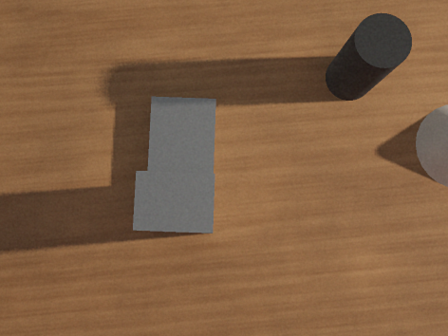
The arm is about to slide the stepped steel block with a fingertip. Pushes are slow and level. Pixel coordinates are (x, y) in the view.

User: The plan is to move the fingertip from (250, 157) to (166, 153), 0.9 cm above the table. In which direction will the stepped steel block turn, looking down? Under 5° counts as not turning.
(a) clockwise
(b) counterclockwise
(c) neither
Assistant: b

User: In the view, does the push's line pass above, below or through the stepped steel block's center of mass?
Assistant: Above it
